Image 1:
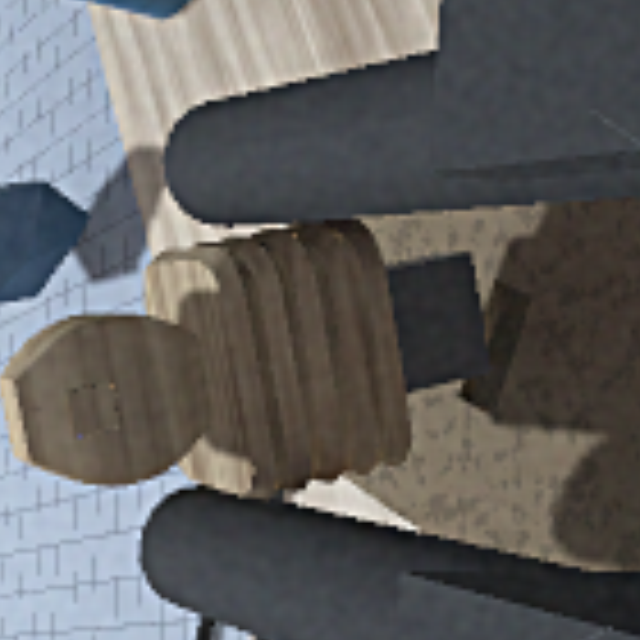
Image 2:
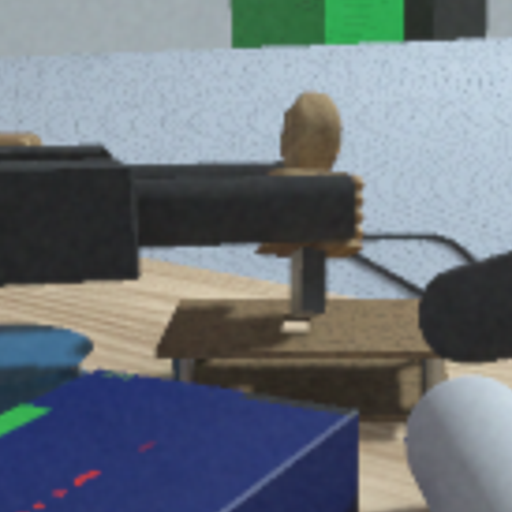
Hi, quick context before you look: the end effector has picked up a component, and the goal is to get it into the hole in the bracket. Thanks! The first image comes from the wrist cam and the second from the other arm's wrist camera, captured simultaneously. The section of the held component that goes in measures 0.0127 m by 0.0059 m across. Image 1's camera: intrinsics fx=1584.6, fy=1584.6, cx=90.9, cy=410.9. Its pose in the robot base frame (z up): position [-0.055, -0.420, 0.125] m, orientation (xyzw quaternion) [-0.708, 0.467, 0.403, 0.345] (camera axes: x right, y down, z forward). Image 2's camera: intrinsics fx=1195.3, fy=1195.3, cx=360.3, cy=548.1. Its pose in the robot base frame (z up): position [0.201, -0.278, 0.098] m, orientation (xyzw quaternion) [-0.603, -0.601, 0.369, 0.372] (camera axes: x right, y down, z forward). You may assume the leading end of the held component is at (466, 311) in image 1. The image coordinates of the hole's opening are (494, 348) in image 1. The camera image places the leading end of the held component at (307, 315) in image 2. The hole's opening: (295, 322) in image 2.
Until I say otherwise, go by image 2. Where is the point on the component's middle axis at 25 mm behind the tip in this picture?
(309, 207)
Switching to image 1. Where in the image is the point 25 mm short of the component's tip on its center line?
(251, 362)
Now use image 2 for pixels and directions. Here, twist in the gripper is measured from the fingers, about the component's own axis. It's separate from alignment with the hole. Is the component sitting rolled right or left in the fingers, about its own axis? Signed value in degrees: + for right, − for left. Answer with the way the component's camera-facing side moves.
-1
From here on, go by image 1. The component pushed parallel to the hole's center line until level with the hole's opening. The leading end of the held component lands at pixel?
(485, 314)
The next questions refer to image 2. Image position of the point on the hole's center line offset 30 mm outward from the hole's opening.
(292, 193)
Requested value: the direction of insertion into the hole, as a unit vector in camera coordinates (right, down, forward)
[0.00, 0.89, 0.45]
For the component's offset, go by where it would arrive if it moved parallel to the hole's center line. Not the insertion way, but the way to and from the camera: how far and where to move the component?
2.9 mm farther from the camera
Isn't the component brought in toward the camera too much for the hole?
Yes
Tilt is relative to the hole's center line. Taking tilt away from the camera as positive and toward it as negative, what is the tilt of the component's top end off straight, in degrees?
+21°
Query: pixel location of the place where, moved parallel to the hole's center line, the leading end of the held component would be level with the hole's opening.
(307, 325)
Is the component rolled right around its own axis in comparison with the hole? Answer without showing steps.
Yes
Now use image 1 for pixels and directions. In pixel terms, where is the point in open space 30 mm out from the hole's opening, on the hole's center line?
(248, 307)
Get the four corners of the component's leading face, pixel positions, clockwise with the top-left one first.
(443, 254), (472, 253), (490, 369), (461, 366)
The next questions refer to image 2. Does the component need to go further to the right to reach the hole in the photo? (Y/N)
N
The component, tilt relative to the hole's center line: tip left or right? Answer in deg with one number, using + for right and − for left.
-2
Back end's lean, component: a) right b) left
a
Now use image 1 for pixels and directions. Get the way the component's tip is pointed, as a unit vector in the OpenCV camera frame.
[0.93, -0.22, 0.30]
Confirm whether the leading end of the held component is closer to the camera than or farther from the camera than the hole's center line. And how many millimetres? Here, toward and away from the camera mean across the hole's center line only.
2.3 mm farther
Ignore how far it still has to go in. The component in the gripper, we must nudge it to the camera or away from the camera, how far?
To the camera, 2.3 mm.
